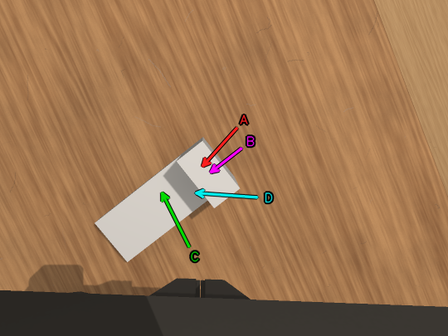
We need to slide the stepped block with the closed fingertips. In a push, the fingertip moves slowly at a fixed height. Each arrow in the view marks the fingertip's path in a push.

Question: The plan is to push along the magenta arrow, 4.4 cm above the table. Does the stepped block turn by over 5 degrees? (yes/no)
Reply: no
